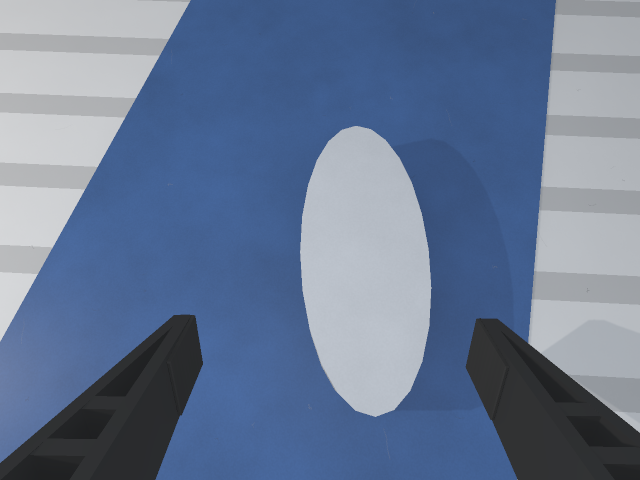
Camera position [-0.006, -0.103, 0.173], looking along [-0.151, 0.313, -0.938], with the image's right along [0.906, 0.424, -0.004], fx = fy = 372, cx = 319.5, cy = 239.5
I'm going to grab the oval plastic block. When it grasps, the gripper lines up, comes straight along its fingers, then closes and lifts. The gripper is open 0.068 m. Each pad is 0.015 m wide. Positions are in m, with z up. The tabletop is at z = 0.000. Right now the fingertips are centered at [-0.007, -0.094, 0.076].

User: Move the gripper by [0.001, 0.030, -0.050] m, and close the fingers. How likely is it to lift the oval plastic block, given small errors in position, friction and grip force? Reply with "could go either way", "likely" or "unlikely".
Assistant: could go either way

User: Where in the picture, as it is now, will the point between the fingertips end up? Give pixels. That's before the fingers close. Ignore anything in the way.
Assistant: [363, 283]
